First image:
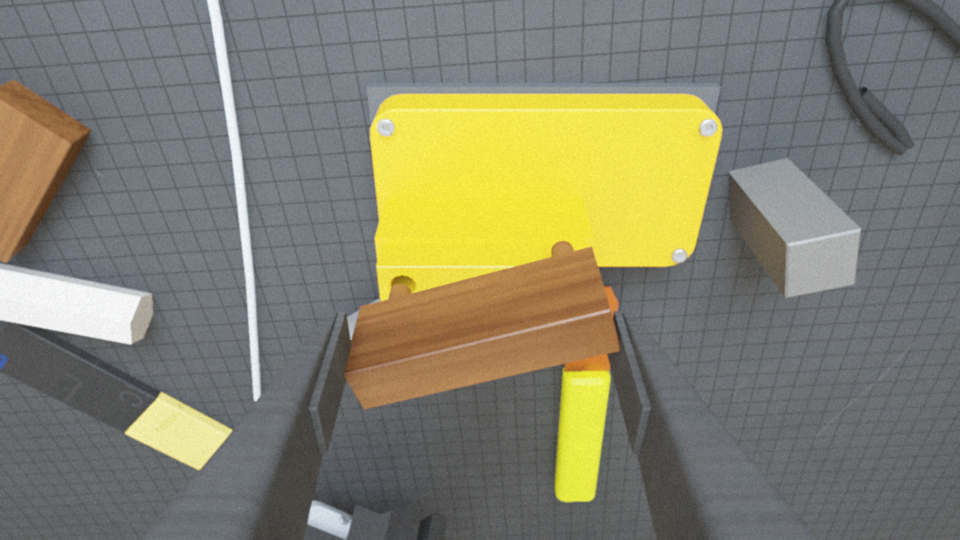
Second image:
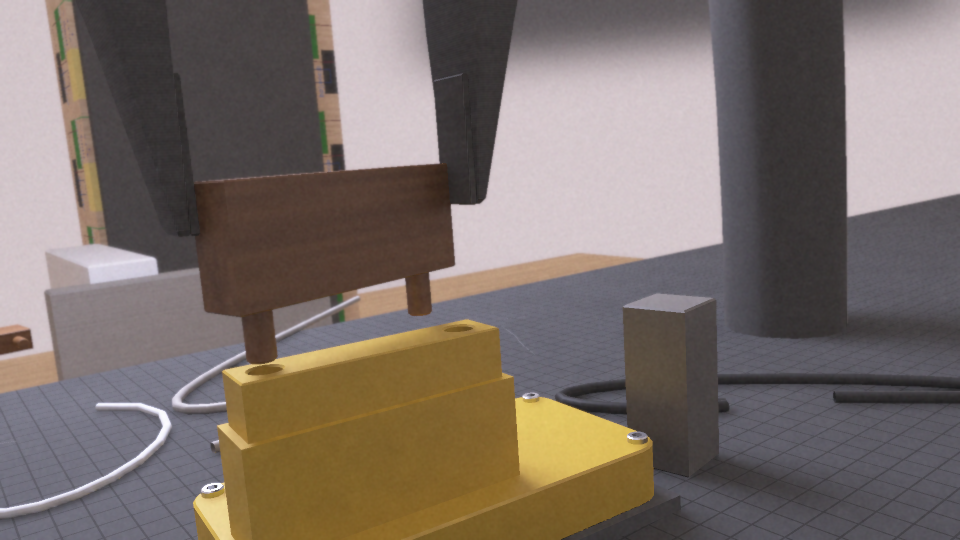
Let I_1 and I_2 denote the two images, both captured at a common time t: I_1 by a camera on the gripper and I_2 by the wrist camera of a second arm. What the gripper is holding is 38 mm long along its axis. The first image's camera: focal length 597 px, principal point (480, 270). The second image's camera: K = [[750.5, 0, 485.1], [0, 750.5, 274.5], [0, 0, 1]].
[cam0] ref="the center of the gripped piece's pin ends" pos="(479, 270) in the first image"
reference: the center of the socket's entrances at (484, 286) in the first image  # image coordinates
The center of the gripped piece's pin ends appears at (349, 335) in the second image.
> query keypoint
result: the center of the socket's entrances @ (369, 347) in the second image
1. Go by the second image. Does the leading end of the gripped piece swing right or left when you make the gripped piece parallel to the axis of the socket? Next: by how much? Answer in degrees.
0.0°
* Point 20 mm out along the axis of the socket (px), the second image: (360, 260)
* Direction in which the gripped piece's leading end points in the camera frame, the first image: [0.00, -0.56, 0.83]
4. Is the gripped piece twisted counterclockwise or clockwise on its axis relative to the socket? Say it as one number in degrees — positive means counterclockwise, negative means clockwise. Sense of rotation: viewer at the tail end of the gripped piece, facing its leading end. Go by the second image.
17.6
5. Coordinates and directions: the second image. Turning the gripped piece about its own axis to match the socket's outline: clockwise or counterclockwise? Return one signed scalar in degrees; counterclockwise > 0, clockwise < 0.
-17.6
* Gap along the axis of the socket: 0.20 cm
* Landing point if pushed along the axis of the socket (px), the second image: (350, 343)
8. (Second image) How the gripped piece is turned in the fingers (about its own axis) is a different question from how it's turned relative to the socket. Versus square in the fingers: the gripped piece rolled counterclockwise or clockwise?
Counterclockwise
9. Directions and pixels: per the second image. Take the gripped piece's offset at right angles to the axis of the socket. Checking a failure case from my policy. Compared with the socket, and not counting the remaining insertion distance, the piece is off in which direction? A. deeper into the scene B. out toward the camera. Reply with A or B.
A
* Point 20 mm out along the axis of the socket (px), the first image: (485, 330)
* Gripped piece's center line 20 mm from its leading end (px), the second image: (341, 250)
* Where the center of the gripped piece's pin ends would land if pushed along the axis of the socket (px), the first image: (479, 266)
